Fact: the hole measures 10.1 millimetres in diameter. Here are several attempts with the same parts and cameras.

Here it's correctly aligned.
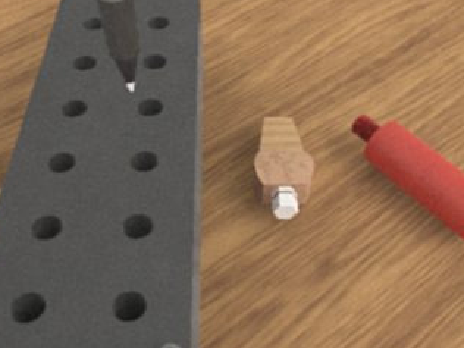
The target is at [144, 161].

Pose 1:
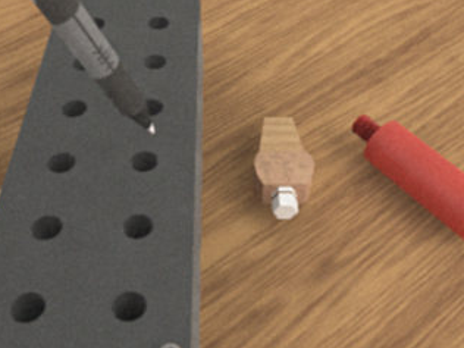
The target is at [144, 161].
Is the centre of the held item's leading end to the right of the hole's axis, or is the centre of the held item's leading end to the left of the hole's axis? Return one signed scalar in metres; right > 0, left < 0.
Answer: 0.0046
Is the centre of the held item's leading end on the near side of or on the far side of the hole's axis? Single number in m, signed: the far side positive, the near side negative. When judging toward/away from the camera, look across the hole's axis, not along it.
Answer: 0.0000

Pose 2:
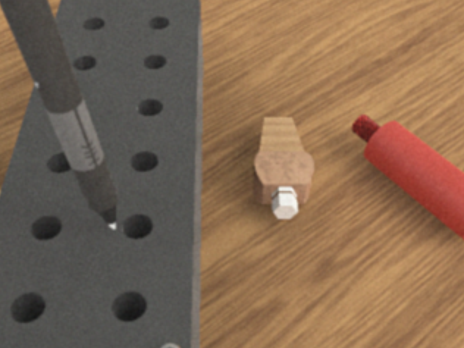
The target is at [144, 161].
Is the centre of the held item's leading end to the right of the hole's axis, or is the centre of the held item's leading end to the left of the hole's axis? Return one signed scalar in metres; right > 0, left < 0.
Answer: -0.0146
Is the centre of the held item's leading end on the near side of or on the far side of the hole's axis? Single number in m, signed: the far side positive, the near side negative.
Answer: -0.0269

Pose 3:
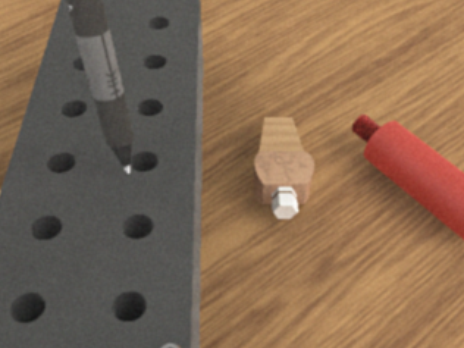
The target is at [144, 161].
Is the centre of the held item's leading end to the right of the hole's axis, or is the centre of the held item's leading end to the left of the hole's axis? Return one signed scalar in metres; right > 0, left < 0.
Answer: -0.0062
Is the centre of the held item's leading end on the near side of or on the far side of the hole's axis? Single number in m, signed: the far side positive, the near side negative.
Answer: -0.0051

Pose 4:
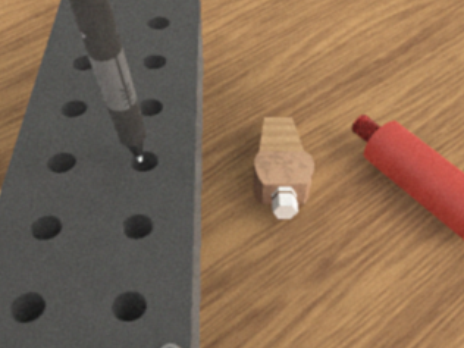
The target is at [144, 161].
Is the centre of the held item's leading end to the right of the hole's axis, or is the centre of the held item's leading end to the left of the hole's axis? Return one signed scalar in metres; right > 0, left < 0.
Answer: -0.0013
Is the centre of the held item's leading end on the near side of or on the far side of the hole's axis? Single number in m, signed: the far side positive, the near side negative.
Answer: 0.0006

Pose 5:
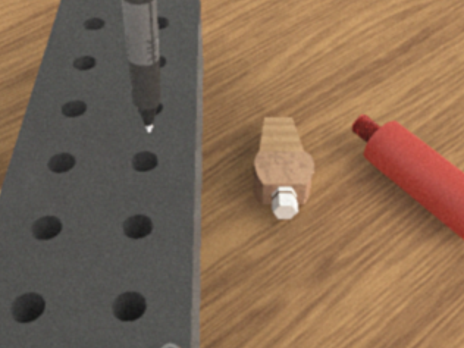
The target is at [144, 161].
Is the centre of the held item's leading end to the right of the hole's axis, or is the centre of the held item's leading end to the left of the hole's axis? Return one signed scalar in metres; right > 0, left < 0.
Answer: 0.0034
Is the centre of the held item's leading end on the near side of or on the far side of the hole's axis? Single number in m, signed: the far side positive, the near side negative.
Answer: 0.0074

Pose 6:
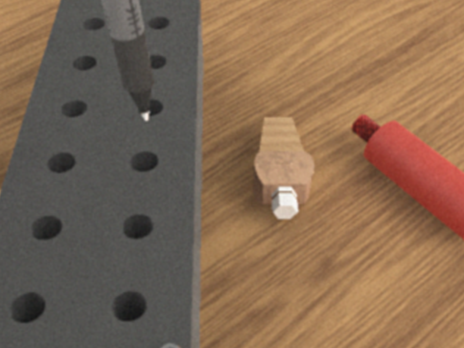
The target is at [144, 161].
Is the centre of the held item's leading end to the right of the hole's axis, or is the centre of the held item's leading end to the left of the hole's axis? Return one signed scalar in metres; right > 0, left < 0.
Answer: 0.0030
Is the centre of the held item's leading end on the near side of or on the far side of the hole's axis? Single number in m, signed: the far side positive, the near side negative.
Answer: -0.0023

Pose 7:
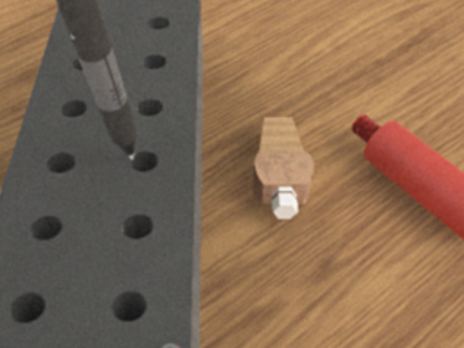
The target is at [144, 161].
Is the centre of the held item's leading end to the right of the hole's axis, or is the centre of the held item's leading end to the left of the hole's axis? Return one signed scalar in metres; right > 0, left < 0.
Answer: -0.0039
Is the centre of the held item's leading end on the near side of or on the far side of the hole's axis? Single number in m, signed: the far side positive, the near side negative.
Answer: 0.0022
